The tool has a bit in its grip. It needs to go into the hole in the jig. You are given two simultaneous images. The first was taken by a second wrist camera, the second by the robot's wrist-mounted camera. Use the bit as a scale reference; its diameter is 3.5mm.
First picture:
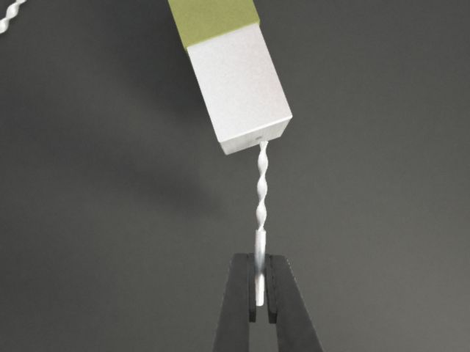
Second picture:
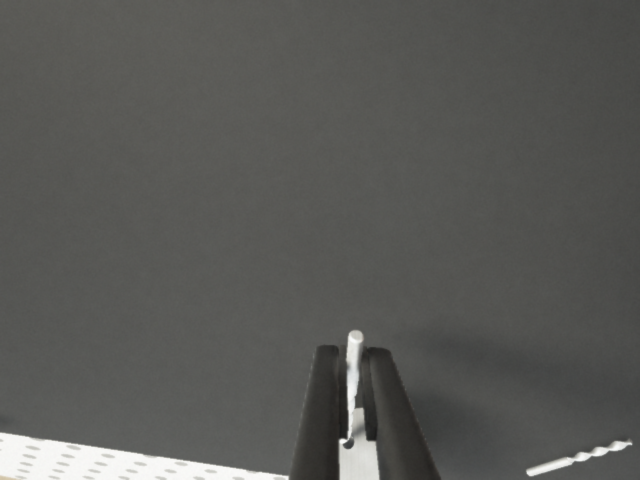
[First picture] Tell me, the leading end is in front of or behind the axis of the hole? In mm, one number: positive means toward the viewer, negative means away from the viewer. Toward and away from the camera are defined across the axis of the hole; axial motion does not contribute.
-0.3
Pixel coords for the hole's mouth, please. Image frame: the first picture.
[260, 137]
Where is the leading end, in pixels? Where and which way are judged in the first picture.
[263, 141]
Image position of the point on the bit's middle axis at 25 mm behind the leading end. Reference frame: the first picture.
[261, 213]
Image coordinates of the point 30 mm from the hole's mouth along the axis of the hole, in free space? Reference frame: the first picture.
[289, 219]
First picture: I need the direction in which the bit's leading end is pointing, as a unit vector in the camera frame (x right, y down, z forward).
[0.04, -1.00, 0.04]
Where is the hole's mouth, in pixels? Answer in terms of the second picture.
[348, 442]
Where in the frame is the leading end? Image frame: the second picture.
[344, 439]
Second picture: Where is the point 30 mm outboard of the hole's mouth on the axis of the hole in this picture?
[315, 402]
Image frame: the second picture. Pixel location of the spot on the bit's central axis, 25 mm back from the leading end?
[349, 402]
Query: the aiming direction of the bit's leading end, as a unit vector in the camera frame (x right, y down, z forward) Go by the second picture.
[0.00, 0.80, 0.60]
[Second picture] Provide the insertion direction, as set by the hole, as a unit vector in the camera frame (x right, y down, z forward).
[0.36, 0.73, 0.58]
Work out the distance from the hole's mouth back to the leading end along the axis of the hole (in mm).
1.8
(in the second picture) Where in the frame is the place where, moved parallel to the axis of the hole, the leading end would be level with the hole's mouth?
[346, 441]
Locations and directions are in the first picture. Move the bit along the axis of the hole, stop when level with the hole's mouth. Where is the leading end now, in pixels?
[261, 137]
